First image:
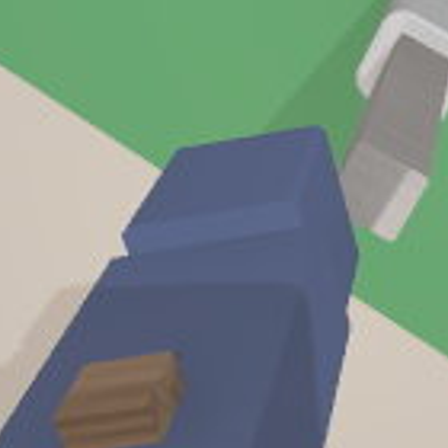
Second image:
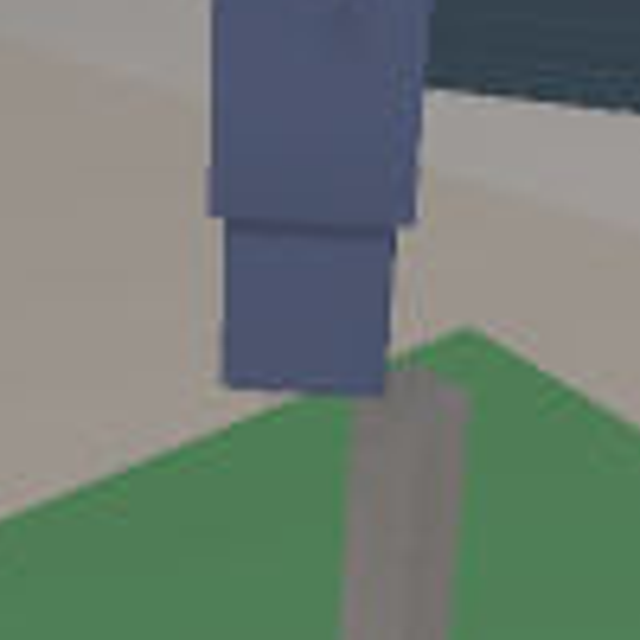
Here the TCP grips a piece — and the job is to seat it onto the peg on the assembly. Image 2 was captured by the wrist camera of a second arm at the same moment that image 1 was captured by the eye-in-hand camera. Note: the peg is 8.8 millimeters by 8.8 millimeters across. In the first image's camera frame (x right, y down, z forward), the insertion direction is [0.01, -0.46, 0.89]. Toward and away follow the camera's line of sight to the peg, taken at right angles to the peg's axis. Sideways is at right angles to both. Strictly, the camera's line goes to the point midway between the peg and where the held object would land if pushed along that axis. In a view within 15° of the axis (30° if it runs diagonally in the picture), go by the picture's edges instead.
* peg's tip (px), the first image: (376, 192)
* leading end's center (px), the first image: (269, 206)
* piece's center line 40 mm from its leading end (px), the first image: (176, 430)
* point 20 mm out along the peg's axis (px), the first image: (353, 268)
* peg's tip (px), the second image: (412, 392)
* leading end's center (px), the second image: (306, 348)
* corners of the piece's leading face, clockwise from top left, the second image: (232, 299), (389, 308), (385, 401), (220, 391)
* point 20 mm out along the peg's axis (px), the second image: (425, 220)
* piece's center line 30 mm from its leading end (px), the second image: (318, 91)
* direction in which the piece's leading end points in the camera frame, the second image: [0.01, 0.79, 0.61]
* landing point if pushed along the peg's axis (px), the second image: (305, 377)
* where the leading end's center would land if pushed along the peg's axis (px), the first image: (275, 195)
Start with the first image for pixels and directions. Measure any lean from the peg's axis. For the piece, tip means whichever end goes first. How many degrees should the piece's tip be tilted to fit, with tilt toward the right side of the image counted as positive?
2°
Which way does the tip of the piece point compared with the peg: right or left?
Left
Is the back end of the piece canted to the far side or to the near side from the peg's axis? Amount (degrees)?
far side, 3°
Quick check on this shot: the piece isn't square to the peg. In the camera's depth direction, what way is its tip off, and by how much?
Toward the camera, 3°
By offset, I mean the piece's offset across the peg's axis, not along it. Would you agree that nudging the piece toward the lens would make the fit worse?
No
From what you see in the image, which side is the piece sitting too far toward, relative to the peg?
The left
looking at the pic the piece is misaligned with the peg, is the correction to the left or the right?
to the right
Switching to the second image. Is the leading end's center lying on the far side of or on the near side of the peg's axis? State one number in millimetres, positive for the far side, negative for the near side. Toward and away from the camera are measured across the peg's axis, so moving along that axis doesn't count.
1.6
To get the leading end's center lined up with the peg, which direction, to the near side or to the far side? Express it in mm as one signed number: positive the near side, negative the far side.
1.6
